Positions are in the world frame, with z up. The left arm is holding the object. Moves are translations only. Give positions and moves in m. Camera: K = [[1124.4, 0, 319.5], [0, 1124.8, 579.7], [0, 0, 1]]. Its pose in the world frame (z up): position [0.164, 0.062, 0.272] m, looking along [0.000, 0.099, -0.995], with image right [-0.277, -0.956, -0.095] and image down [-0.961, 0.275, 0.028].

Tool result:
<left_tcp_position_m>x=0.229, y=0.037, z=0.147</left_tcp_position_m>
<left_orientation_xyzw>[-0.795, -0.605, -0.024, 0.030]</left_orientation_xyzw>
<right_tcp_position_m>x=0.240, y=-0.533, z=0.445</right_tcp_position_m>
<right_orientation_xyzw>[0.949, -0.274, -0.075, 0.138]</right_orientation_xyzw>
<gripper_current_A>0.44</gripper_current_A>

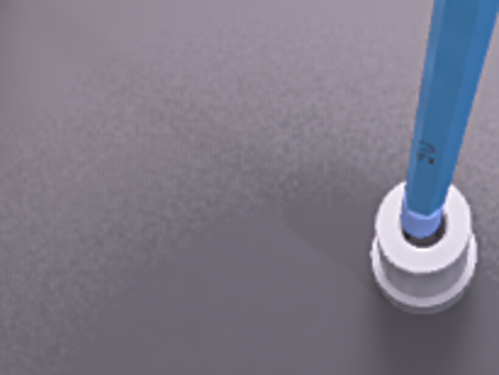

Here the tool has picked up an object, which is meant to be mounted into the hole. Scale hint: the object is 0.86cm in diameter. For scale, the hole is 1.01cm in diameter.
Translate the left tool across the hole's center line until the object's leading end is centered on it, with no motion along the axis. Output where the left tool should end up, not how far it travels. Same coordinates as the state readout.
x=0.231, y=0.036, z=0.147
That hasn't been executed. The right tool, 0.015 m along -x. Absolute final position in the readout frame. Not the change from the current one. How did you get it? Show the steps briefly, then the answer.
Now at x=0.240, y=-0.533, z=0.445
Move by x=-0.015, y=0.000, z=0.000
x: 0.240 - 0.015 = 0.225
y: -0.533 + 0.000 = -0.533
z: 0.445 + 0.000 = 0.445
Answer: x=0.225, y=-0.533, z=0.445
